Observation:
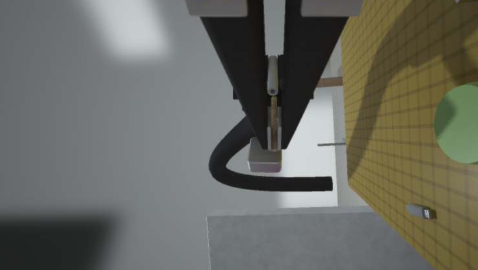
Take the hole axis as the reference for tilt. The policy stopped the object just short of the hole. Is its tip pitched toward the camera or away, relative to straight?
Its tip is pitched toward the camera.
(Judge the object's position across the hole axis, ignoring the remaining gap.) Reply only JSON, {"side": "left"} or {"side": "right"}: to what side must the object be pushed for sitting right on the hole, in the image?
{"side": "left"}
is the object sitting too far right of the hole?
yes
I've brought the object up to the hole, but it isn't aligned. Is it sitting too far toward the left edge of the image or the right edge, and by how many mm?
The right edge, 1.2 mm
